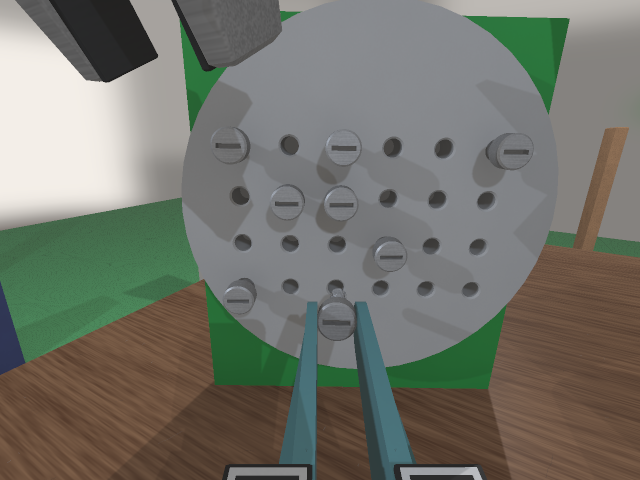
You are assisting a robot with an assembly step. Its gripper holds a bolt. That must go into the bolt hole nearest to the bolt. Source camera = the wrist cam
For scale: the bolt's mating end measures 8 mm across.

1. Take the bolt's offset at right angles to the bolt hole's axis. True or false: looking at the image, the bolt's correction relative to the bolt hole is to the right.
False
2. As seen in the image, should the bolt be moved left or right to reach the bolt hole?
Left
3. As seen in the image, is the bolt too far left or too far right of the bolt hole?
Too far right
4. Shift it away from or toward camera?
Away
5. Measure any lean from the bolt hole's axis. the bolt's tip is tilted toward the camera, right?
no
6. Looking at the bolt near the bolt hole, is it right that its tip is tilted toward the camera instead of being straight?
No
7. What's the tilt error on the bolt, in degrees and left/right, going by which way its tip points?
3° right
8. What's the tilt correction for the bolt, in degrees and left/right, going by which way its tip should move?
3° left
